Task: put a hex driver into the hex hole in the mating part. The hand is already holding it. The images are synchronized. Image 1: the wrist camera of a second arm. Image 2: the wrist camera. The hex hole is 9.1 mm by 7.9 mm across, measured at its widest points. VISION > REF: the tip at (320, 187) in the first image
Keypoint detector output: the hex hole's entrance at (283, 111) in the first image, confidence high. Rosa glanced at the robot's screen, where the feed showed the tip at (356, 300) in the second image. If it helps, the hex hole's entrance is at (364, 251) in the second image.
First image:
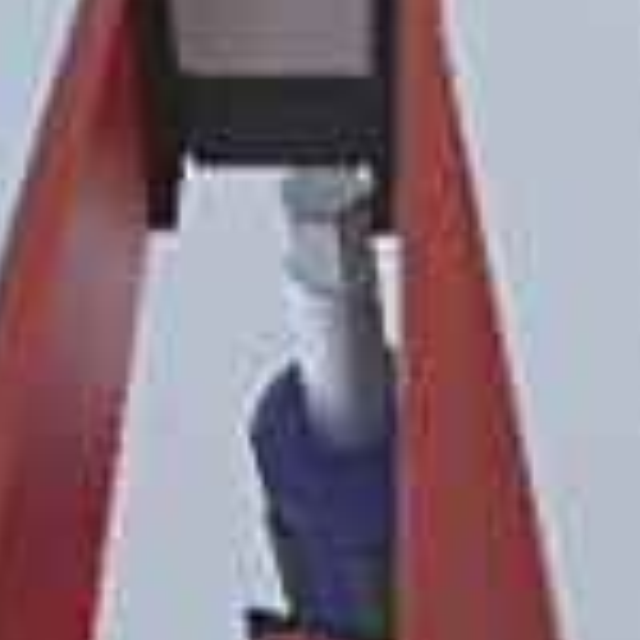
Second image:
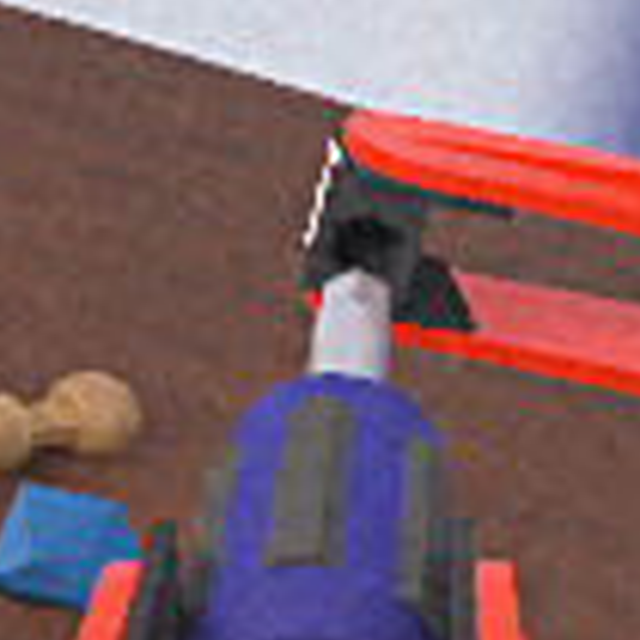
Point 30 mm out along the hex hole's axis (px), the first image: (296, 318)
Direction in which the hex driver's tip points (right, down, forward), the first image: [-0.06, -0.76, -0.65]
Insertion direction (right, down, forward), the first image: [0.00, -0.77, -0.64]
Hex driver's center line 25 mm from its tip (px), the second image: (344, 397)
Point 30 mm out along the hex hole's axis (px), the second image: (357, 344)
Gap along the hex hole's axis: 10 mm
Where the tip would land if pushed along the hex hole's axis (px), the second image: (358, 271)
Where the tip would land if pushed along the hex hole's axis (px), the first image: (317, 110)
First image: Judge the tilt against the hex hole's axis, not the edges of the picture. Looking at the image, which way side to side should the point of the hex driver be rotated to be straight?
Right
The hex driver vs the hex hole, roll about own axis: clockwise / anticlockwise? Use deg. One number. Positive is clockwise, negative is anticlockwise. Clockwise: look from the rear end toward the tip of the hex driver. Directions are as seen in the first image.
-11
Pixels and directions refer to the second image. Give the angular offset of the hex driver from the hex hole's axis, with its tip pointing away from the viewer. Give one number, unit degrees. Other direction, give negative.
-3
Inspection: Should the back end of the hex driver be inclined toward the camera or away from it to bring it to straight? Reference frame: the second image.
The back end should be inclined 3° toward the camera.
